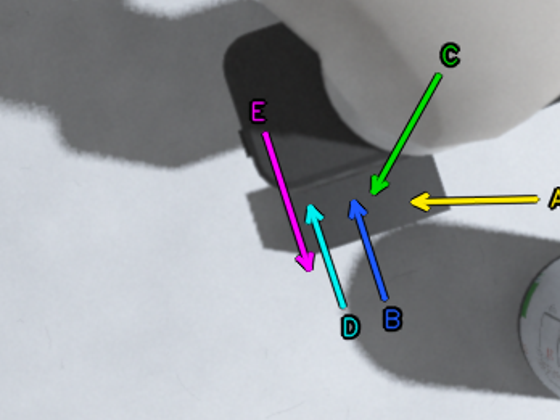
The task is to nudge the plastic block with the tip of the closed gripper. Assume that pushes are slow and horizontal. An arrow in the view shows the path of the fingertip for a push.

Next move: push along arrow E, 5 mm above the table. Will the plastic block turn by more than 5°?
Yes.
